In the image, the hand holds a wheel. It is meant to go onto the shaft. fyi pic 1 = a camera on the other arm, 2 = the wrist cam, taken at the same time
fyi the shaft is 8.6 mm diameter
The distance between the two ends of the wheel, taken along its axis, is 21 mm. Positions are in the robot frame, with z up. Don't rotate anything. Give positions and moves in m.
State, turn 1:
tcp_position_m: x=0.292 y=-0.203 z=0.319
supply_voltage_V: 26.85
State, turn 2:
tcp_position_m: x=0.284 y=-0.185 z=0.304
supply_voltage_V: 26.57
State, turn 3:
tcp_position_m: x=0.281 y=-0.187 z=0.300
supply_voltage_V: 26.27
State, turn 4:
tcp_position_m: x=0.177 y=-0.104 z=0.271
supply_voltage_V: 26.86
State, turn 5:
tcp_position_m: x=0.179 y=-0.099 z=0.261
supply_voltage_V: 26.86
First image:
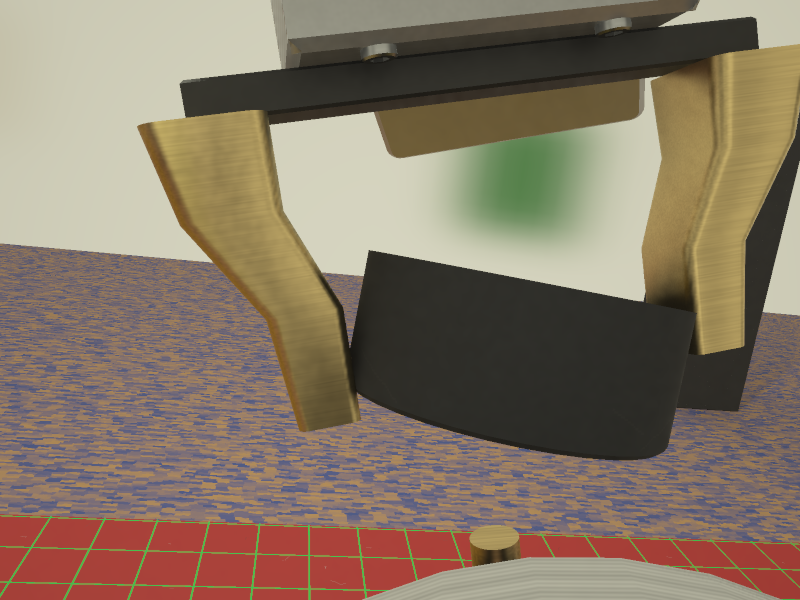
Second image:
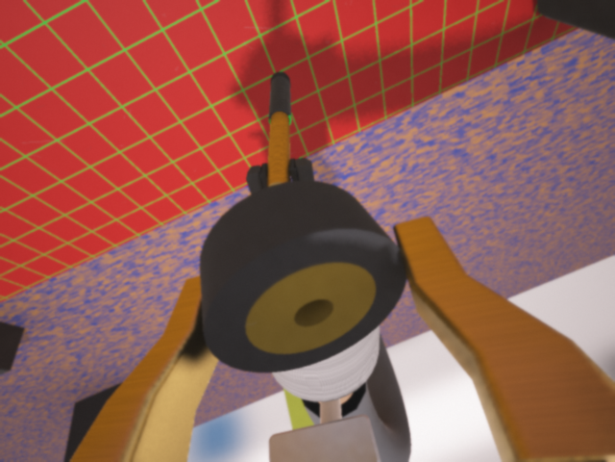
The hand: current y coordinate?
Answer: -0.099 m
